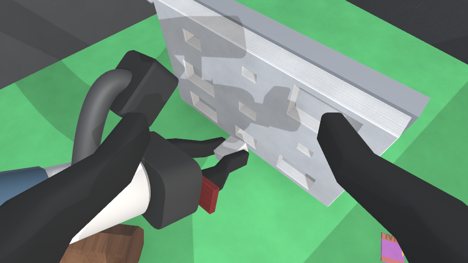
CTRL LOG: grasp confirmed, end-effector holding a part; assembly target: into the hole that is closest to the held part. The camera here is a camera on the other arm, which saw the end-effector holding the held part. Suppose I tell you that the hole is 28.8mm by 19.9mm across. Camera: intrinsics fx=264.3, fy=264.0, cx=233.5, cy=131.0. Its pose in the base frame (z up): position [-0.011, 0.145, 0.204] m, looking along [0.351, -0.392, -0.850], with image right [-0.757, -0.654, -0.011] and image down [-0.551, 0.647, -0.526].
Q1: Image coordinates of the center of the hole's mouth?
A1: (245, 137)

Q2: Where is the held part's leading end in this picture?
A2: (239, 143)

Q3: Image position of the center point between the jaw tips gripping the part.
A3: (233, 150)

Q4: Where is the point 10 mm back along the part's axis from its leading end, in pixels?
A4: (233, 148)

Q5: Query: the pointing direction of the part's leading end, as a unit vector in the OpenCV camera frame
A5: [0.68, -0.59, 0.45]

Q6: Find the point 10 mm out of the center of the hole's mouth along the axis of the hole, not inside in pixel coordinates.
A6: (239, 143)

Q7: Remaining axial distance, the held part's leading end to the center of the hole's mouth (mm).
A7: 10.4 mm

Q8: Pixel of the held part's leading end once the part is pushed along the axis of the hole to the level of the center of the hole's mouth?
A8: (246, 136)

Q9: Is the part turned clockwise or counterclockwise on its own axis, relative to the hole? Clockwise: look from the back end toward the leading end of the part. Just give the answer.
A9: counterclockwise

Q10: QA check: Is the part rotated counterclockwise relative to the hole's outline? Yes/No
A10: Yes

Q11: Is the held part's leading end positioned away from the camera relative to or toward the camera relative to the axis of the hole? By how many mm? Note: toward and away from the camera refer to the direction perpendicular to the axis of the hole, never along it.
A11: Hard to tell from this view: somewhere between 9.0 mm toward and 3.0 mm away. I'd look again from closer, or from another side.

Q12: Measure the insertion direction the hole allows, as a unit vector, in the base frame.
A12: [0.00, -1.00, 0.00]

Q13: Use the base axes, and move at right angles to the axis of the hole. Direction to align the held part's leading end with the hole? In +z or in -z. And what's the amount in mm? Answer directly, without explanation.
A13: 2.2 mm -z

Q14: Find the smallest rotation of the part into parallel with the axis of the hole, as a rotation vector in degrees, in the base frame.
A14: [-4, 0, 2]
